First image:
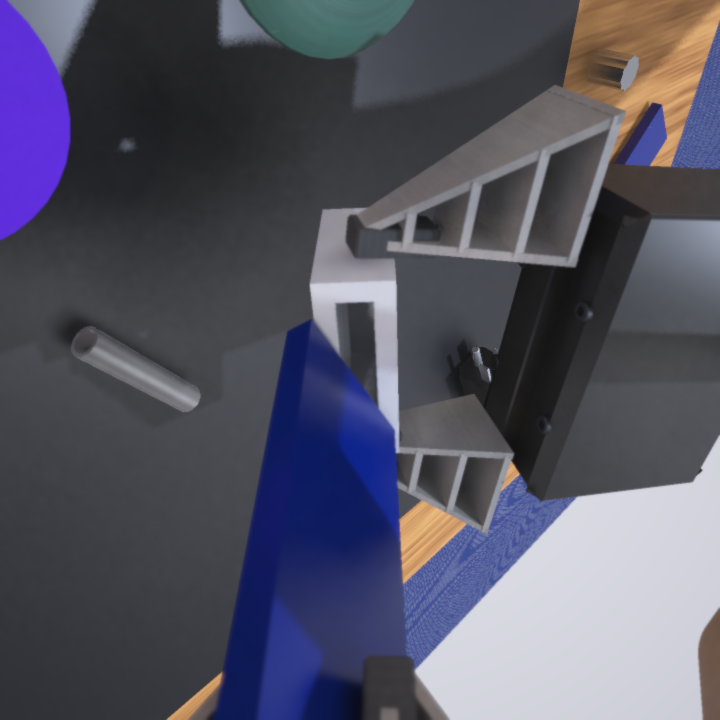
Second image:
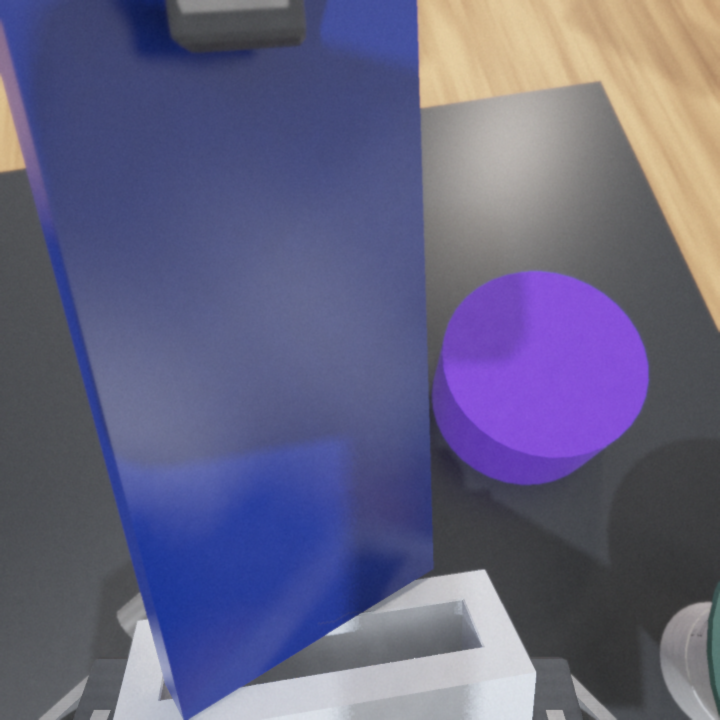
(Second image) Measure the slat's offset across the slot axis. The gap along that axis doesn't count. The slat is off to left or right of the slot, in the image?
Left

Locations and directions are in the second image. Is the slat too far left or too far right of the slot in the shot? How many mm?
Left, 1.2 mm

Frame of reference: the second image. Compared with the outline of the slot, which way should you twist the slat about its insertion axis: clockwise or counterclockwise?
Twist it clockwise.

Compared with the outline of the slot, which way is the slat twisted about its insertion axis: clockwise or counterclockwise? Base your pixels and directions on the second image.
It's twisted counterclockwise.

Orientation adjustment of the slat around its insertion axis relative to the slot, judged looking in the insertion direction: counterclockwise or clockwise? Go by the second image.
clockwise

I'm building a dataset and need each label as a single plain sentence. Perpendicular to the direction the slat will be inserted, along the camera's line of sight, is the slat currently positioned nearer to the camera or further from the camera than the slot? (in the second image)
It is positioned further from the camera.

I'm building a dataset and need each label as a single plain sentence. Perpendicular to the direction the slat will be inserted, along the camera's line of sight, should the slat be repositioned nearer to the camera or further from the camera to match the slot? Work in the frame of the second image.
It should be repositioned nearer to the camera.

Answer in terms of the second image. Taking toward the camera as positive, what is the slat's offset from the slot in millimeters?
-3.5 mm
